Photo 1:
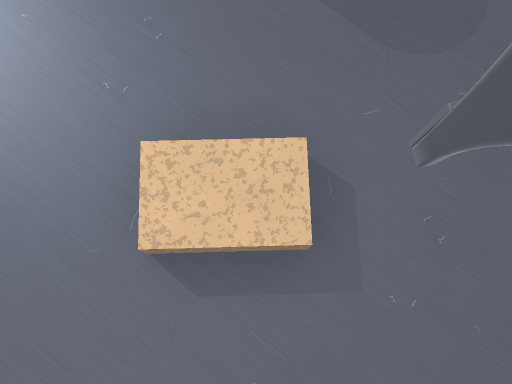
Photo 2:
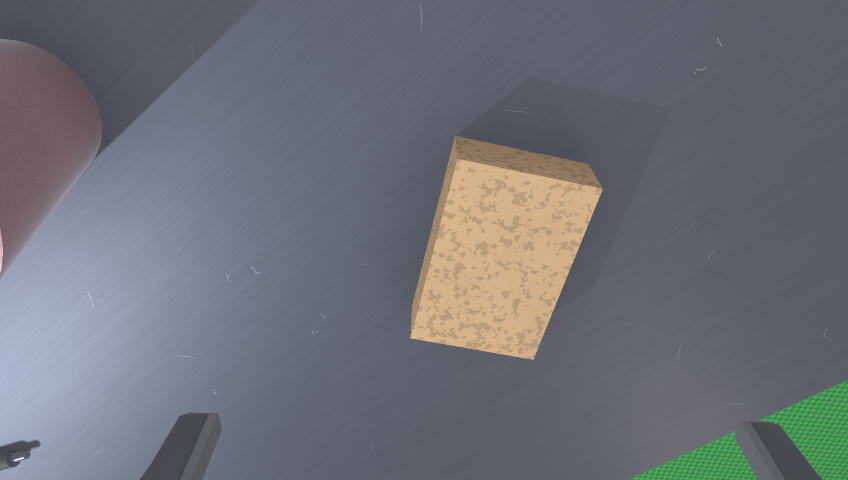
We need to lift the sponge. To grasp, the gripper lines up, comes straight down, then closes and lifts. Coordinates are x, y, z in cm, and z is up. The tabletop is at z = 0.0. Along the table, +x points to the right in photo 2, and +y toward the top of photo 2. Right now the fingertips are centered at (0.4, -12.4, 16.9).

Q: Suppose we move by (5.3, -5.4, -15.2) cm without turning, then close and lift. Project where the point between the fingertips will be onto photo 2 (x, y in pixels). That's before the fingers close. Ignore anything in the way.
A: (563, 255)

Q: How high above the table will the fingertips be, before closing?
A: 1.7 cm

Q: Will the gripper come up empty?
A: Yes.

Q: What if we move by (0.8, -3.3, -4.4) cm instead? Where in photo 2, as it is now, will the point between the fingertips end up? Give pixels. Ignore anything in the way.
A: (488, 388)

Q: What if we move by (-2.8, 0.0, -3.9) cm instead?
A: (360, 306)

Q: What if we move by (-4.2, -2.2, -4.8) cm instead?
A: (318, 348)

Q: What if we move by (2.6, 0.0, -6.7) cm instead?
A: (550, 252)
